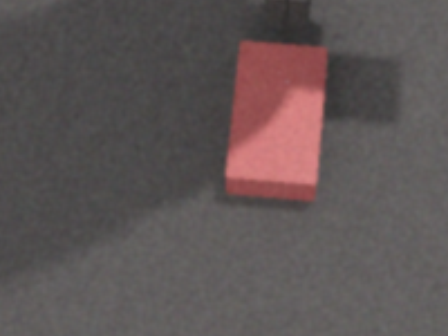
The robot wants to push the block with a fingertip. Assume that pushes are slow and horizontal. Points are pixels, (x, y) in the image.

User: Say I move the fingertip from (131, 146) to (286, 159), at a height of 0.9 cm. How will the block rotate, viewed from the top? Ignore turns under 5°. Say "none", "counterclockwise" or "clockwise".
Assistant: counterclockwise
